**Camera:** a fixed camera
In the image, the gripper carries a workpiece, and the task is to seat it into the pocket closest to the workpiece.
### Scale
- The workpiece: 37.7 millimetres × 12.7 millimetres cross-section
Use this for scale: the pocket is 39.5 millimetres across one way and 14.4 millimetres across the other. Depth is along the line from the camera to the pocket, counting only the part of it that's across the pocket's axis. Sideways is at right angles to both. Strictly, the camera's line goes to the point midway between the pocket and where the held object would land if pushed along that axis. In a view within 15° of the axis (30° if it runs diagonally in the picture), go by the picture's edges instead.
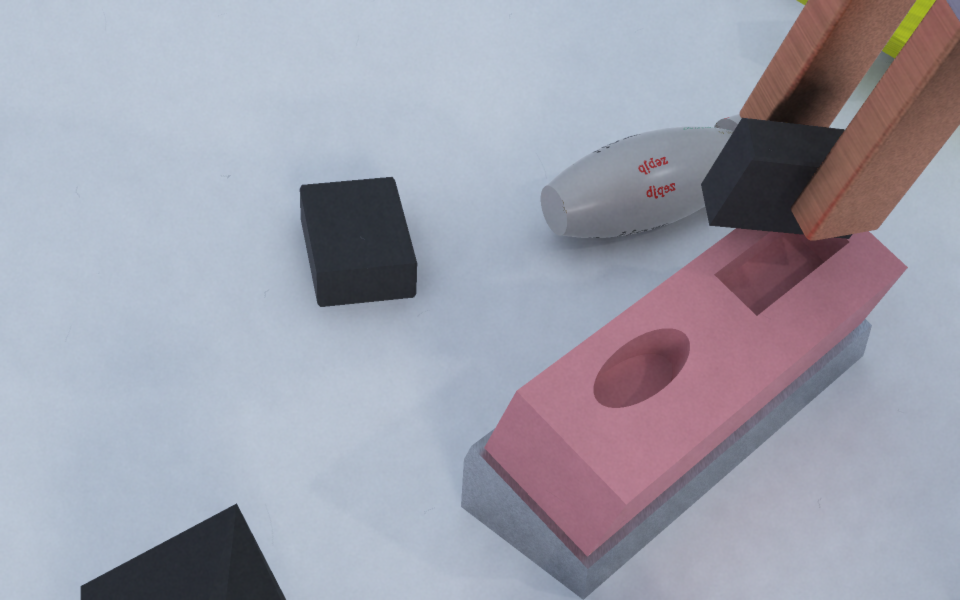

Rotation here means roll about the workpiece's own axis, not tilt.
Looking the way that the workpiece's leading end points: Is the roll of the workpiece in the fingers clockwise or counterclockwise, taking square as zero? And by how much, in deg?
Clockwise, 16°

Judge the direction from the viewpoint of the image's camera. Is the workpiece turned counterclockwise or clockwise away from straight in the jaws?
Clockwise
